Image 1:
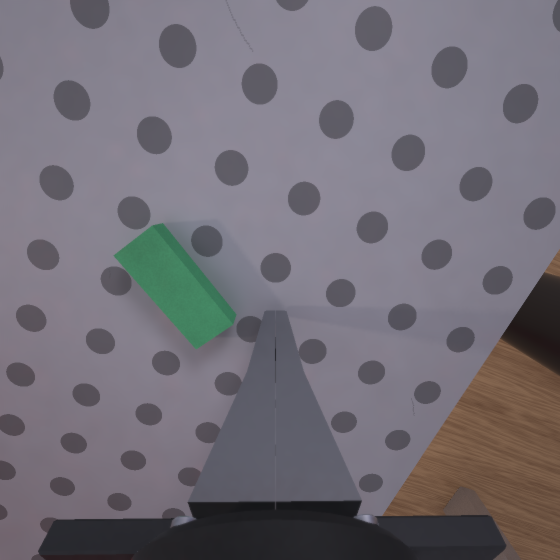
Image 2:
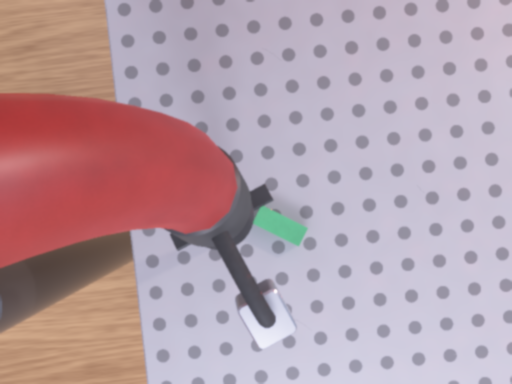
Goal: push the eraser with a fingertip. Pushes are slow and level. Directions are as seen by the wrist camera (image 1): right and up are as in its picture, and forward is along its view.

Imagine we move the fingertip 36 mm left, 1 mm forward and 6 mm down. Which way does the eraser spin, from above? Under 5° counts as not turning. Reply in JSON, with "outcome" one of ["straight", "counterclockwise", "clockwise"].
{"outcome": "clockwise"}
